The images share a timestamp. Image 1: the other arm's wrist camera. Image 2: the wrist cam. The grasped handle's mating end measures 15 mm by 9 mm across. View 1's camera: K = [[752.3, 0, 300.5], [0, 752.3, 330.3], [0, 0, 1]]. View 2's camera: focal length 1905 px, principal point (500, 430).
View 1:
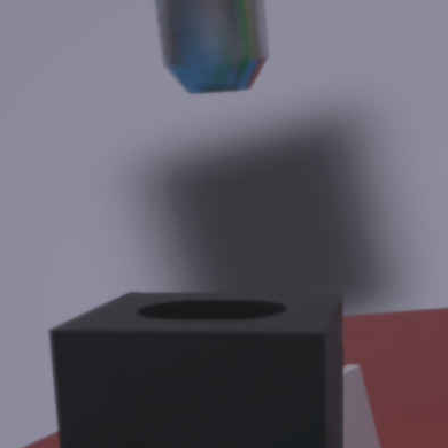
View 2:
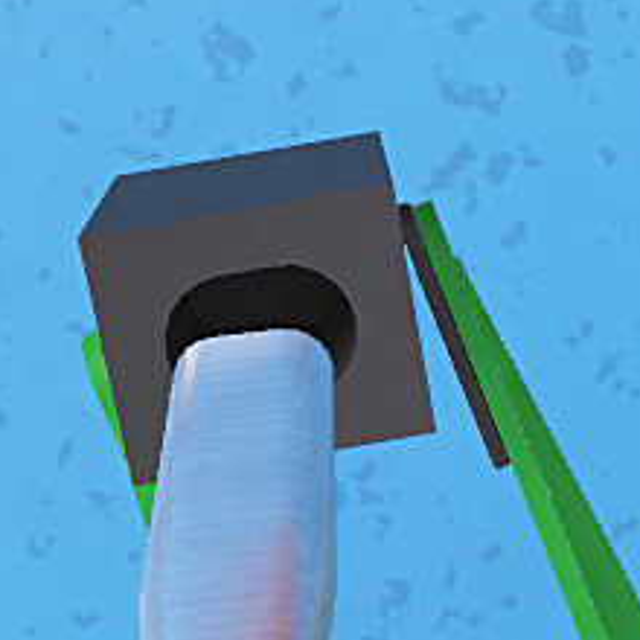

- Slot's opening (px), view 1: (212, 309)
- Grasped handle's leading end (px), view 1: (219, 90)
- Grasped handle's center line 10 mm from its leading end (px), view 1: (210, 13)
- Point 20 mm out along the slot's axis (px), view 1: (205, 165)
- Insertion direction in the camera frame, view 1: [0.02, 0.98, 0.21]
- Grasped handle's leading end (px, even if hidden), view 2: (254, 358)
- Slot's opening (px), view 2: (261, 337)
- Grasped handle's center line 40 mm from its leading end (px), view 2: (240, 574)
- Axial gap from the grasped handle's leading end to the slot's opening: 30.1 mm
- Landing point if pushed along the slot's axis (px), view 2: (261, 292)
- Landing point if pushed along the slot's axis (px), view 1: (227, 303)
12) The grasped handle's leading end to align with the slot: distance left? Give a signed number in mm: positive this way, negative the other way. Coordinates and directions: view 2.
0.2
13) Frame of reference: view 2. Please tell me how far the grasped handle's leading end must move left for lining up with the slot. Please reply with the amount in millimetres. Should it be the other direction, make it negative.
0.2
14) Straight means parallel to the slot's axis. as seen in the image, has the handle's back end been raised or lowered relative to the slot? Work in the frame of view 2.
it's been lowered.
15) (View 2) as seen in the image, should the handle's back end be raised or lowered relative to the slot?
it should be raised.
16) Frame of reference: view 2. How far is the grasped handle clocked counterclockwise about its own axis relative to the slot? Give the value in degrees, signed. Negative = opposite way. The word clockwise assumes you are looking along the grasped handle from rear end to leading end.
-2.7
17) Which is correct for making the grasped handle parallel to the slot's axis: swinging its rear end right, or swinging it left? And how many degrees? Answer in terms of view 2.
Right, 0.4°
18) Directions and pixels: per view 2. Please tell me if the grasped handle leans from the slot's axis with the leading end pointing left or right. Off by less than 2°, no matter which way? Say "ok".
ok
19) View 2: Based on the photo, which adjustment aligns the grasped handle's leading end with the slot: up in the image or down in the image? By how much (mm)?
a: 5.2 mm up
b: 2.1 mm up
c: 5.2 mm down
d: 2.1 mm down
c
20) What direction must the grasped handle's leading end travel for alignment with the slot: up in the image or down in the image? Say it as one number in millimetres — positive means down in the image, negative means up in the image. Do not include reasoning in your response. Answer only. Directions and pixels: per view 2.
5.2
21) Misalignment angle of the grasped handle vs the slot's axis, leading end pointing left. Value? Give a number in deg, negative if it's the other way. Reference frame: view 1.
-4.4
